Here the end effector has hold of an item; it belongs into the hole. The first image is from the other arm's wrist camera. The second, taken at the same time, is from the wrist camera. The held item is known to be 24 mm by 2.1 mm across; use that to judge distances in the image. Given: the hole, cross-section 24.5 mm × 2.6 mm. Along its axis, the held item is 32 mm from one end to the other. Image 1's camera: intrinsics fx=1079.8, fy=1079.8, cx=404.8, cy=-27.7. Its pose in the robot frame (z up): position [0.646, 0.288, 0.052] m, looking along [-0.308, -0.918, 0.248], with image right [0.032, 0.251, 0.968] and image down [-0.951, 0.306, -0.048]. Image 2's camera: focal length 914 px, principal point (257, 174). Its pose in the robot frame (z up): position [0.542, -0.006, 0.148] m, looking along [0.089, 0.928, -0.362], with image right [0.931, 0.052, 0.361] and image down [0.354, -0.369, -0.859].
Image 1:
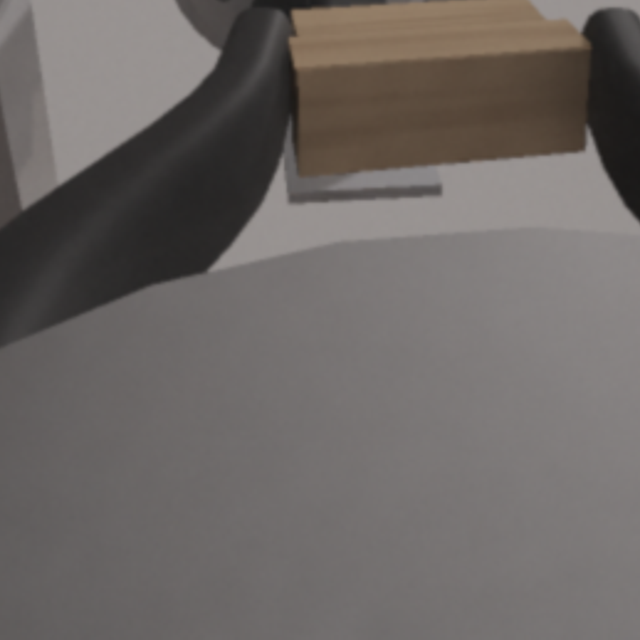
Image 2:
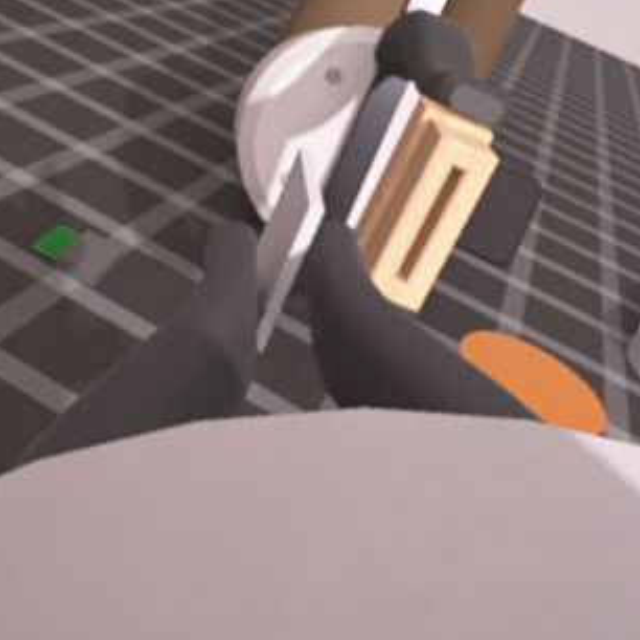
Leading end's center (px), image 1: (366, 194)
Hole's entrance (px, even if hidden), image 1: (409, 39)
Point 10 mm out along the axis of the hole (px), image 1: (397, 15)
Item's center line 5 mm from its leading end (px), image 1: (362, 178)
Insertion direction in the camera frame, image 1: [0.18, 0.31, -0.93]
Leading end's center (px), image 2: (279, 208)
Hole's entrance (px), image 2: (429, 227)
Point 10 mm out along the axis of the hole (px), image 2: (437, 247)
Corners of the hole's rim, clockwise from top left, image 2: (452, 166), (465, 172), (406, 284), (394, 279)
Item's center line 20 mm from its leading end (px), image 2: (283, 250)
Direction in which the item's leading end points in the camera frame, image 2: [0.00, -0.30, 0.96]
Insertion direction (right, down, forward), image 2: [0.03, -0.31, 0.95]
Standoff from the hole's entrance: 6.5 mm
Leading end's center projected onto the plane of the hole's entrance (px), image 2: (279, 195)
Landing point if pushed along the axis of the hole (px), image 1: (372, 216)
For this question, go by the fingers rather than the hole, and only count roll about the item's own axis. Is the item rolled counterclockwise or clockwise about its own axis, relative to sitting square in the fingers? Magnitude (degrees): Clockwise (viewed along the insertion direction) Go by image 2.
21° clockwise
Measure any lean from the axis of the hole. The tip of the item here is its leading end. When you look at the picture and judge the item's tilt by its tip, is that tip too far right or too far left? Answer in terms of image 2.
The tip is too far left.
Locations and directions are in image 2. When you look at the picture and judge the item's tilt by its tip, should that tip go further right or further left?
The tip should go further right.
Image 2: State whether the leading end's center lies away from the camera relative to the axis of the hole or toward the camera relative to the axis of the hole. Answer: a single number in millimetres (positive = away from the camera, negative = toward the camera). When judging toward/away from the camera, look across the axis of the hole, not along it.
-12.1
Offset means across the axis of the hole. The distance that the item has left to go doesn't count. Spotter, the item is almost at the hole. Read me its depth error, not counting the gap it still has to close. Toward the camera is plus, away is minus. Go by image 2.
+12.1 mm
